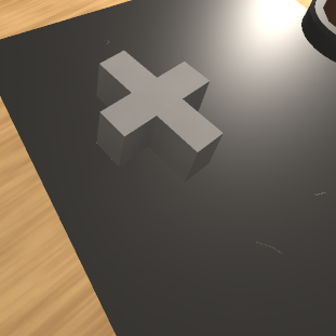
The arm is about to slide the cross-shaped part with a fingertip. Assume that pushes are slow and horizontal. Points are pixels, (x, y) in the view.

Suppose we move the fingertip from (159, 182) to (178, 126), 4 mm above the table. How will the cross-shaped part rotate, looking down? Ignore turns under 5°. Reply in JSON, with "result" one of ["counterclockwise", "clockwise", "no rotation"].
{"result": "counterclockwise"}

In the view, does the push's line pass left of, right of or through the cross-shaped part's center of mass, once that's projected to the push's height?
Right of it

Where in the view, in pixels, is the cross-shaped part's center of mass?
(152, 112)

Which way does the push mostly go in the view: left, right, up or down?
up
